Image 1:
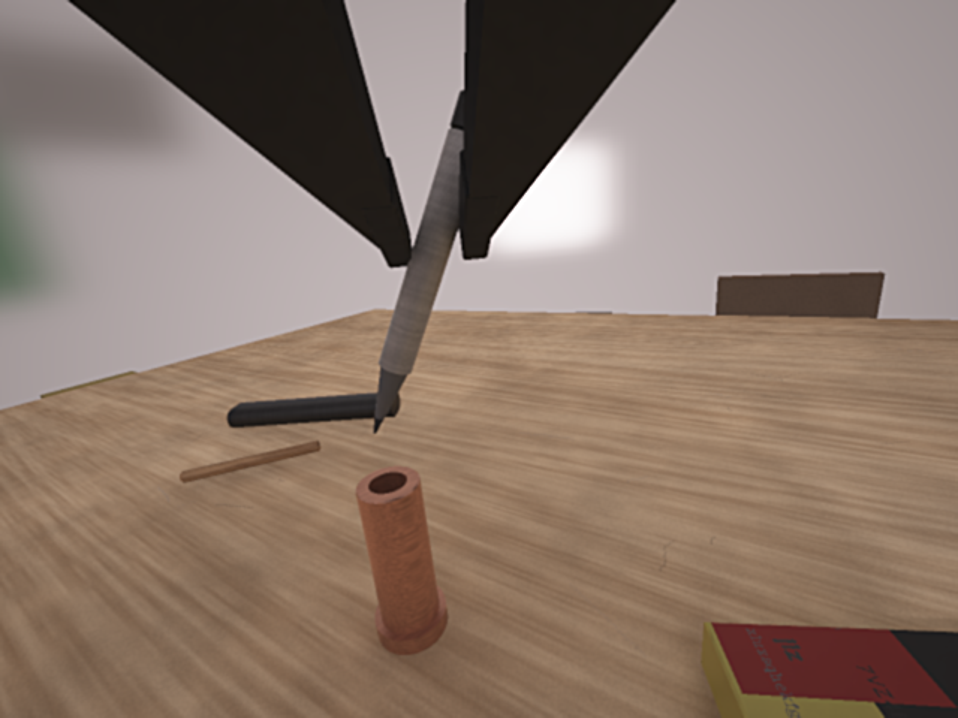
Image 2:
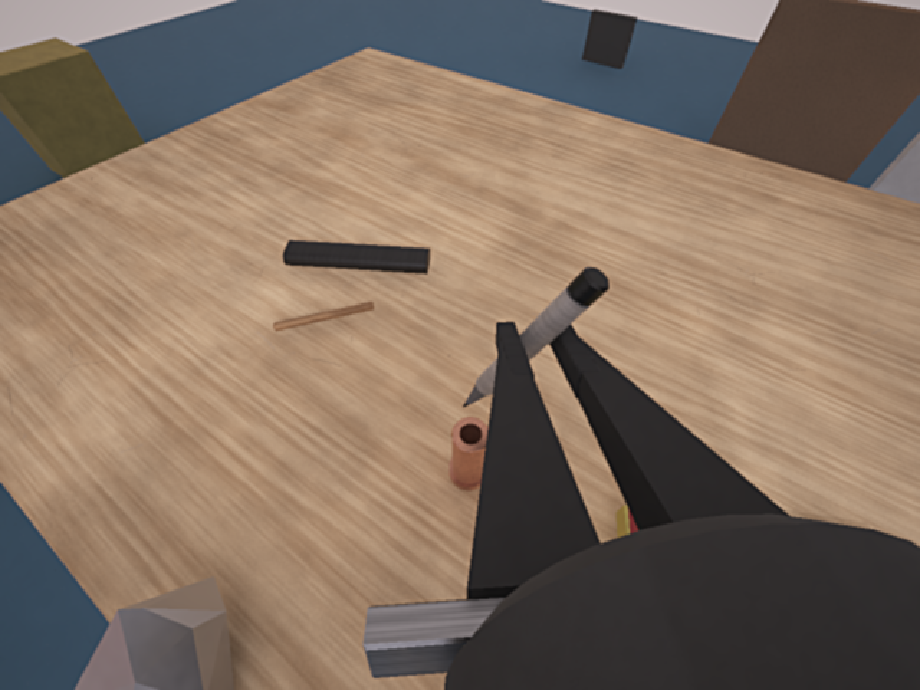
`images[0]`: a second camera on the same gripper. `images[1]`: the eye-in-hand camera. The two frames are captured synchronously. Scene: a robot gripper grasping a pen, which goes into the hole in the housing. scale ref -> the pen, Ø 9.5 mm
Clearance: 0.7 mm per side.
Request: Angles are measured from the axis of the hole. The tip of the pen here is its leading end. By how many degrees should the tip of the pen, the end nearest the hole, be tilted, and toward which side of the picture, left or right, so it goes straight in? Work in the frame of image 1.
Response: 24° to the right

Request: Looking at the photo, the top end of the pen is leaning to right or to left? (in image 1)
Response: right

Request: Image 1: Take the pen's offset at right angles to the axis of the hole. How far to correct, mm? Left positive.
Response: -1.1 mm

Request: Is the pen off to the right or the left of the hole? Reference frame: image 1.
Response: It's off to the left.

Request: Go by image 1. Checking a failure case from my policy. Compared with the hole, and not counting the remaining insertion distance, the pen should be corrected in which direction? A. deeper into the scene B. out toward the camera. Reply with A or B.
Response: B

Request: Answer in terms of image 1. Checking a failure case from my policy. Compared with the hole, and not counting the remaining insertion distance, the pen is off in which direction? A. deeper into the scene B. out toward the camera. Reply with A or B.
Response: A
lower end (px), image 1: (374, 433)
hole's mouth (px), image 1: (387, 482)
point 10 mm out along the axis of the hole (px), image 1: (382, 450)
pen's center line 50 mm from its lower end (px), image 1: (426, 266)
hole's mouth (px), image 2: (470, 433)
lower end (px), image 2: (463, 406)
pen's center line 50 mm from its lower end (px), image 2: (522, 349)
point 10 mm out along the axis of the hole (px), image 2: (471, 424)
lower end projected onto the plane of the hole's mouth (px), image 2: (463, 418)
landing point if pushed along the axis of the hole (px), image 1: (381, 468)
